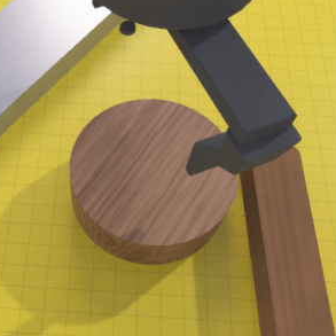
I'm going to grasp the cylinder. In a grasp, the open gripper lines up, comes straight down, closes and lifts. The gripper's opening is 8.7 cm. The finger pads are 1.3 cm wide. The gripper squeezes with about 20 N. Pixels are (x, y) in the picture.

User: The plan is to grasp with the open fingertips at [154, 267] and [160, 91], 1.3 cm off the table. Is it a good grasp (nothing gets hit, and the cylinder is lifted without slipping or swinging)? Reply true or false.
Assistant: true
